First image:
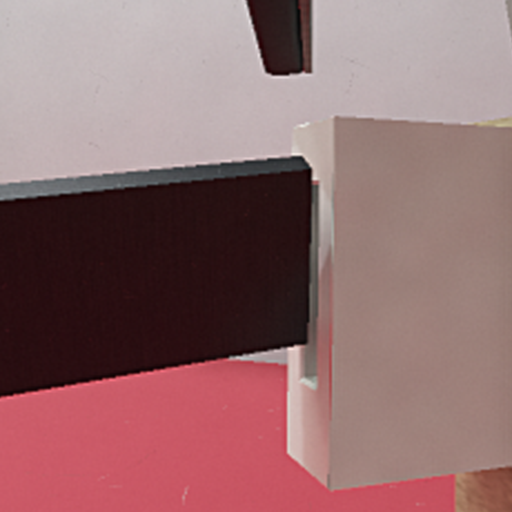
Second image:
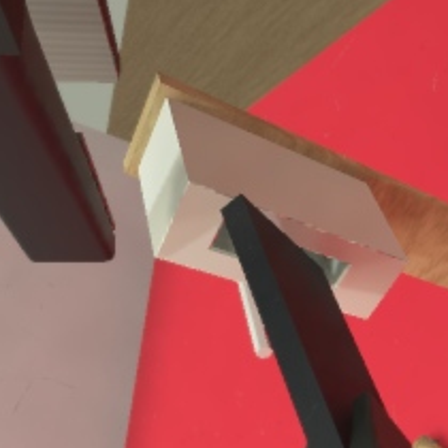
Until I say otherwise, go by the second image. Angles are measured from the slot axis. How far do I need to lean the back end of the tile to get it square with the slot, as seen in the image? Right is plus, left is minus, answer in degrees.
-2°
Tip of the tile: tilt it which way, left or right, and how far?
2° to the right
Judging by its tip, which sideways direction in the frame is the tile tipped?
Left
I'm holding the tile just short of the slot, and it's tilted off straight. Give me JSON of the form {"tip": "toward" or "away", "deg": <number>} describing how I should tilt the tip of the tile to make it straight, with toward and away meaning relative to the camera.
{"tip": "away", "deg": 8}
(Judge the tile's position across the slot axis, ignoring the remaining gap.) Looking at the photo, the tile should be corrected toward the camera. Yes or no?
No
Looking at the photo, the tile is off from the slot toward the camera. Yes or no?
Yes
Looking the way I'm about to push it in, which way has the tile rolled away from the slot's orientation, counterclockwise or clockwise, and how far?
Clockwise, 24°.
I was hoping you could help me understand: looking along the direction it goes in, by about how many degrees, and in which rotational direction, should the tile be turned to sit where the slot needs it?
24° counterclockwise
